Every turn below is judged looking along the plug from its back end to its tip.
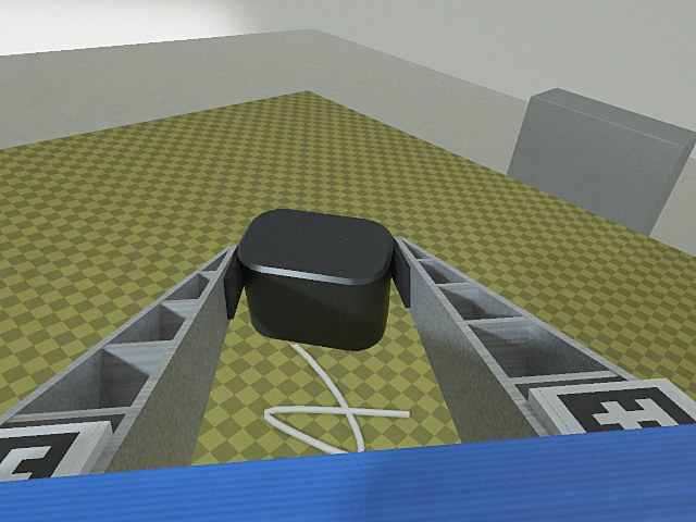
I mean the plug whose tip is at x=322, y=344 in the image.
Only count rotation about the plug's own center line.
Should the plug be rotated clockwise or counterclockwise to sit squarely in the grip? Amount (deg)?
counterclockwise, 16 deg
